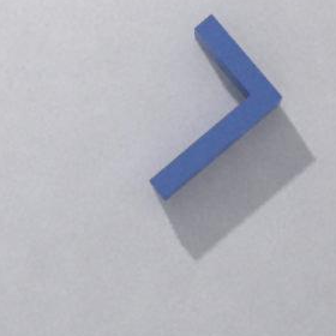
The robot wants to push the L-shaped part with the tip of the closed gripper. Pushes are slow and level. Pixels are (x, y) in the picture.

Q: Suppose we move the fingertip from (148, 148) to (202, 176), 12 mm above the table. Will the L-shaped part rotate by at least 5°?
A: Yes
